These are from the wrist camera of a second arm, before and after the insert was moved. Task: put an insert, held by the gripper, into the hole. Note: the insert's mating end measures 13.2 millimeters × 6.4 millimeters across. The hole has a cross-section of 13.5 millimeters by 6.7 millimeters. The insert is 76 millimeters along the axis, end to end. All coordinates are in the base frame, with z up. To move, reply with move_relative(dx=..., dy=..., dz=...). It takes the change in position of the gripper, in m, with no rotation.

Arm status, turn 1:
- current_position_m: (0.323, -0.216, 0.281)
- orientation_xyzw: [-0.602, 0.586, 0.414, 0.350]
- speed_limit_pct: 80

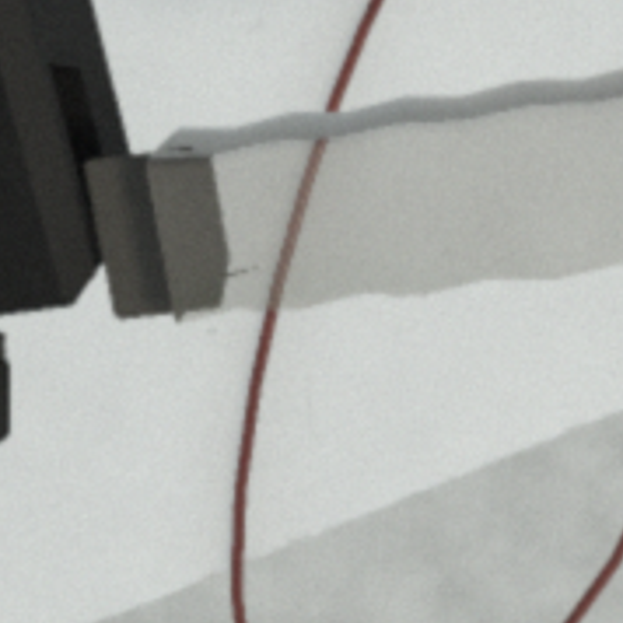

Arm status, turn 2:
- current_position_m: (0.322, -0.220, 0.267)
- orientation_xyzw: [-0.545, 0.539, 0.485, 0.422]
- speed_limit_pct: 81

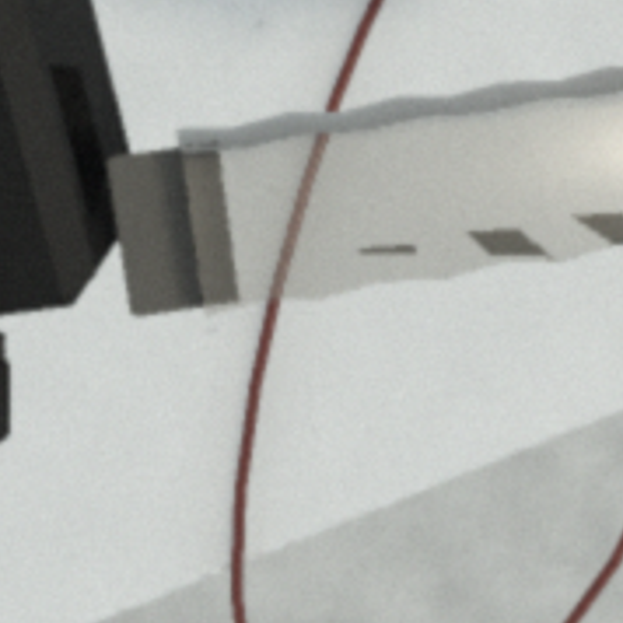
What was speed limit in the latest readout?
81%
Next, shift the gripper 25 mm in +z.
move_relative(dx=0.000, dy=0.000, dz=0.025)
